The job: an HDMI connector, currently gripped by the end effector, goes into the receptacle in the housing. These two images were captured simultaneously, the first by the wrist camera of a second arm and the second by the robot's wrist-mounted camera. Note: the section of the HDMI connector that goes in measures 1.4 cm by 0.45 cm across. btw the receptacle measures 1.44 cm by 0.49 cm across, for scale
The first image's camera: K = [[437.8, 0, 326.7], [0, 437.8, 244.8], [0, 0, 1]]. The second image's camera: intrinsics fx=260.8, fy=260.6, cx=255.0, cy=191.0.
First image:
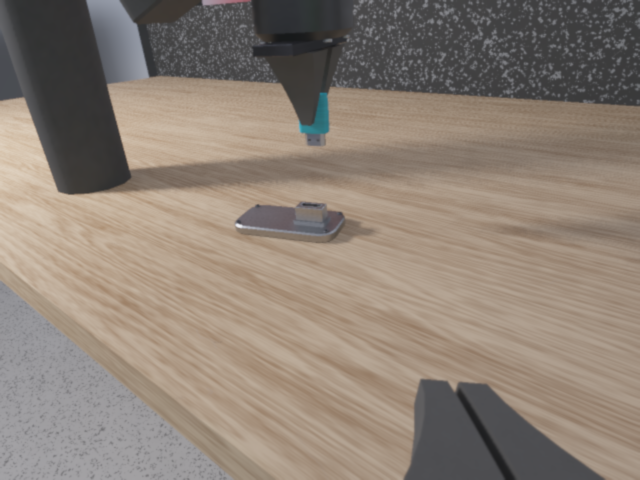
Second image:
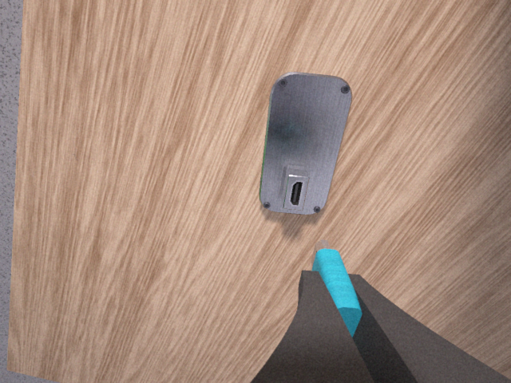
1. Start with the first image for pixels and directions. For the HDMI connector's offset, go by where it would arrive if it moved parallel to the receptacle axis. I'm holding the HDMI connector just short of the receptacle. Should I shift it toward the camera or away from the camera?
I should shift it toward the camera.
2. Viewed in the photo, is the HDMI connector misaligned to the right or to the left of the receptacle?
Right
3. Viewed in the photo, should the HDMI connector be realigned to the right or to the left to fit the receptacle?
Left
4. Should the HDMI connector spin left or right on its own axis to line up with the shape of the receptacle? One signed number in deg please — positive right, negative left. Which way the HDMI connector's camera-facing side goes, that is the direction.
0.0
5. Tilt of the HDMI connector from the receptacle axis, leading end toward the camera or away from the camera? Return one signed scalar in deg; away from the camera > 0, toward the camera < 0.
0.2
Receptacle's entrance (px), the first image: [310, 205]
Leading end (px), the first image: [315, 145]
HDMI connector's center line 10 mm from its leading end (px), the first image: [314, 130]
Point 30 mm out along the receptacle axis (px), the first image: [307, 165]
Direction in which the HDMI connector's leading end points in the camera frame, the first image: [0.05, 0.88, 0.47]
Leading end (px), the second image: [318, 253]
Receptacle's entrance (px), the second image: [295, 193]
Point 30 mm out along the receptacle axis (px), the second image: [304, 224]
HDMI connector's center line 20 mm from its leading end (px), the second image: [330, 292]
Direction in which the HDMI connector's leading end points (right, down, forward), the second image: [0.01, -0.46, 0.89]
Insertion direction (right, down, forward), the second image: [0.01, -0.45, 0.89]
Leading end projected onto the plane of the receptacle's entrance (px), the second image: [302, 202]
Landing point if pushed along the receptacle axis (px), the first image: [319, 203]
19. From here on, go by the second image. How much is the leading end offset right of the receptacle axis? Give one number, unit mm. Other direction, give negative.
2.1
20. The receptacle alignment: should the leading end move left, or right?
Left
